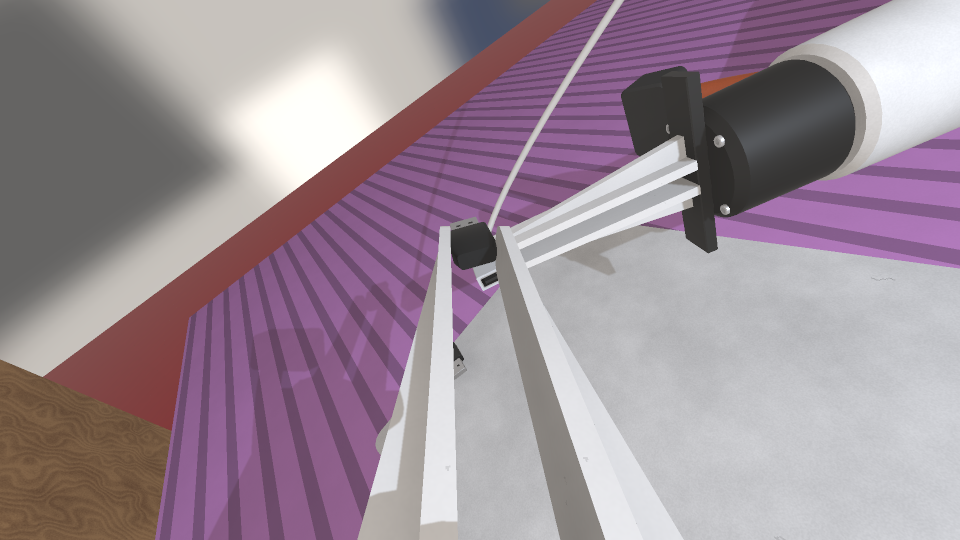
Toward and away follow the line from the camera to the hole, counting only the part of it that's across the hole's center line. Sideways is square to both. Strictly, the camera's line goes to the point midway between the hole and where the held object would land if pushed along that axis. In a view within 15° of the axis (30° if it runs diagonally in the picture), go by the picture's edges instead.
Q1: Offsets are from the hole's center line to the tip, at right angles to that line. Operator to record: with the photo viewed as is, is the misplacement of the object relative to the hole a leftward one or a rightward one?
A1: Leftward

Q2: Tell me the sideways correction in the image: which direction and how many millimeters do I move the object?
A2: Right, 3.3 mm

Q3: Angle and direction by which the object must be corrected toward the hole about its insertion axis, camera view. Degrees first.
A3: 12° counterclockwise

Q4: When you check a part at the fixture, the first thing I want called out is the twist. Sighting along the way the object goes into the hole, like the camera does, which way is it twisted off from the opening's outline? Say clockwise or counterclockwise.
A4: clockwise

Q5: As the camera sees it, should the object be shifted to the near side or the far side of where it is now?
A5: the far side

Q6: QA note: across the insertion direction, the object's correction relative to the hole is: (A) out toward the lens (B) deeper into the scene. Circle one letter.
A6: B

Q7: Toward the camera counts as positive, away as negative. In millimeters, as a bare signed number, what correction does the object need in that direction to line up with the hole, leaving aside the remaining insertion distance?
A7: -31.6

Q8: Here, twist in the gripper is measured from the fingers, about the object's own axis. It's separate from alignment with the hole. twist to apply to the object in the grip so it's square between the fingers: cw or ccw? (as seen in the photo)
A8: cw

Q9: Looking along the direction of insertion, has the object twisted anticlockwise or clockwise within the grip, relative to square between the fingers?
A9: anticlockwise

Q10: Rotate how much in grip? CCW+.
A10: -14°
